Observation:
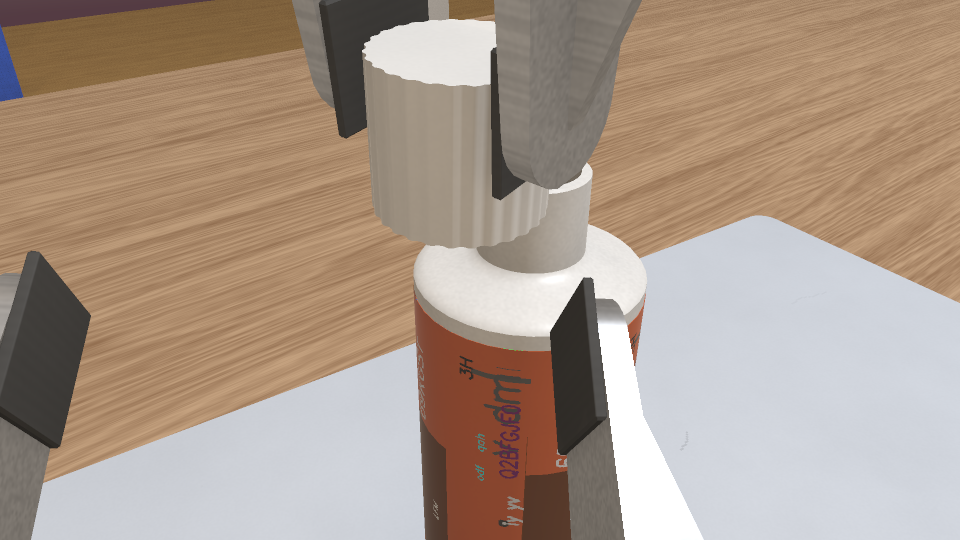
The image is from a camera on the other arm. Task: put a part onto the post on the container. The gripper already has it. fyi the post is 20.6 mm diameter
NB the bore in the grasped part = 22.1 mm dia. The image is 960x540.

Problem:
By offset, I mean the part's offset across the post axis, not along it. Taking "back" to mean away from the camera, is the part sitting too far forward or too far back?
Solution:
too far forward

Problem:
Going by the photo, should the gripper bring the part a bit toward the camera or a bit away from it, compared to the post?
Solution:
A bit away from the camera, 17.7 mm.

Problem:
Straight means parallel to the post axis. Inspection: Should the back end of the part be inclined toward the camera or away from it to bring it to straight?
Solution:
The back end should be inclined 4.2° away from the camera.

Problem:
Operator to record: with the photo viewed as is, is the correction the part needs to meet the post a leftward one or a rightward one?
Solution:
Rightward

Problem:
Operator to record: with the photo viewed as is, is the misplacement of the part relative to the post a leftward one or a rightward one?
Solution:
Leftward

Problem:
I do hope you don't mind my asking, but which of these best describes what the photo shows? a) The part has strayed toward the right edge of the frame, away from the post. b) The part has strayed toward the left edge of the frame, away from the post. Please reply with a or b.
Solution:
b
